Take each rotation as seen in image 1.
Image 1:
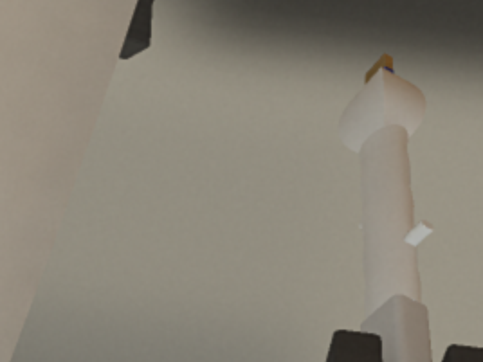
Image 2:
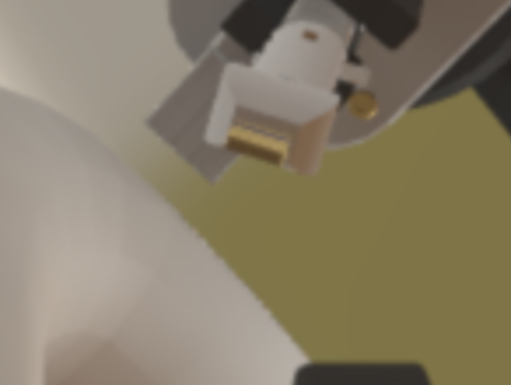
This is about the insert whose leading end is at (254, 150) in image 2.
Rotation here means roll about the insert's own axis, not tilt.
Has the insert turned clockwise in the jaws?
Yes
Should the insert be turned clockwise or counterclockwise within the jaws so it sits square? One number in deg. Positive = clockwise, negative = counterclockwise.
-25
